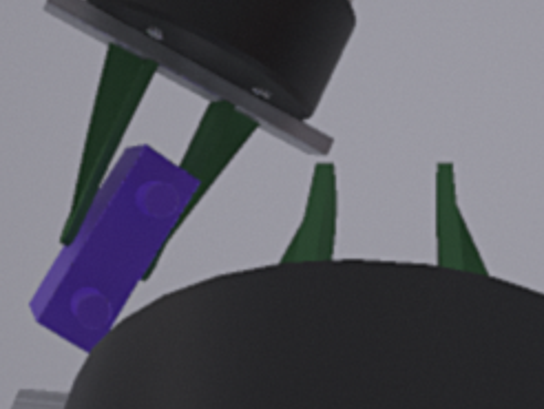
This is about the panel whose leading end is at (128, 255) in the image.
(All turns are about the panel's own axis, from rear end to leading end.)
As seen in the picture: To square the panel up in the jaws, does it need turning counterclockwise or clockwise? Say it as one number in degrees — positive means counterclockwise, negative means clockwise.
8
